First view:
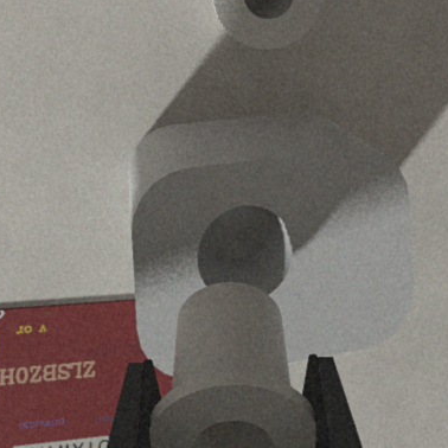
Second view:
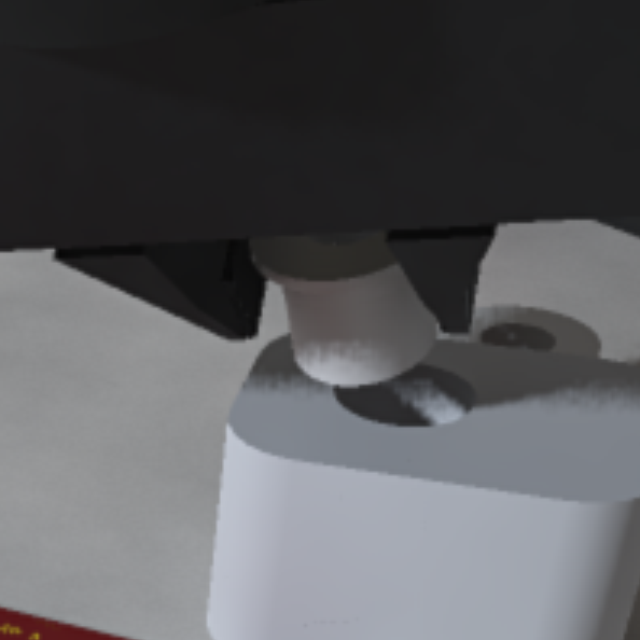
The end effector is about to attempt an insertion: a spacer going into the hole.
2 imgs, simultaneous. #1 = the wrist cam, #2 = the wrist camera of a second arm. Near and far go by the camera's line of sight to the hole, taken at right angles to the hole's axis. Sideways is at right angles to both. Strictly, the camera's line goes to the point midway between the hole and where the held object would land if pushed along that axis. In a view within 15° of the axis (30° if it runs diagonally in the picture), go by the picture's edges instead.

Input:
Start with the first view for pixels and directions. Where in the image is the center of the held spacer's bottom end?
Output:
(229, 323)
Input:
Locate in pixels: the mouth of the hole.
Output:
(245, 254)
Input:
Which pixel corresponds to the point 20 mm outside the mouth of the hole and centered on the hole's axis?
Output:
(272, 310)
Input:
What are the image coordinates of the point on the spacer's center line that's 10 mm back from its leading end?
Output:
(231, 377)
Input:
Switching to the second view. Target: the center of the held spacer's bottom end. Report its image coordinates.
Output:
(364, 337)
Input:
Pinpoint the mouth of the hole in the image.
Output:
(404, 393)
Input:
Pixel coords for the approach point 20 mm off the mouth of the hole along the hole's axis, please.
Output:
(428, 259)
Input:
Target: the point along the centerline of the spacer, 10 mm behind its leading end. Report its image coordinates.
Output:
(357, 280)
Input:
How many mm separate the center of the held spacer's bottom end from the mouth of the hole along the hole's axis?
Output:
10.9 mm
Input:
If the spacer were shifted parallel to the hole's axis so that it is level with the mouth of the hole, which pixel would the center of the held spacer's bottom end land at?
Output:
(353, 409)
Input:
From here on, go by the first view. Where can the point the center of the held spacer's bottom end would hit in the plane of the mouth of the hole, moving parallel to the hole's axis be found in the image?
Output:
(218, 291)
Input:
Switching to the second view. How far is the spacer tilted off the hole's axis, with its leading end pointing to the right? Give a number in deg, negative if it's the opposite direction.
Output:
11.8
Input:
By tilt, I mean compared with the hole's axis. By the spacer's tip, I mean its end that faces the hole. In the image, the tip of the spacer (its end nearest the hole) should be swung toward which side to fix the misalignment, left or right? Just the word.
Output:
left
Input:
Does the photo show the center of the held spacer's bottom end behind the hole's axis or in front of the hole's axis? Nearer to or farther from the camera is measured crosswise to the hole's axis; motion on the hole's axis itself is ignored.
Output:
In front
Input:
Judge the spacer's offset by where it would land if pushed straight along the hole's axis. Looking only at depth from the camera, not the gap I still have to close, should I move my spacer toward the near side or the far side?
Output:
Toward the far side.
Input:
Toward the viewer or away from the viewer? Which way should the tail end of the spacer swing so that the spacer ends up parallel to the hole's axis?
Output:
Away
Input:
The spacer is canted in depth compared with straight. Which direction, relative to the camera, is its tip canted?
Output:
Away from the camera
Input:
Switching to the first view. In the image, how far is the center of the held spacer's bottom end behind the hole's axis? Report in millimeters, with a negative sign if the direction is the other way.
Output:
4.5
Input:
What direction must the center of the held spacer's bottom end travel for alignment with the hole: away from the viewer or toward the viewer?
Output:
Toward
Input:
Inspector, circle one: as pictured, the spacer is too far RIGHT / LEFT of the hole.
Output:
Left
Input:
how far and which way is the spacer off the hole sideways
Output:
7.5 mm left
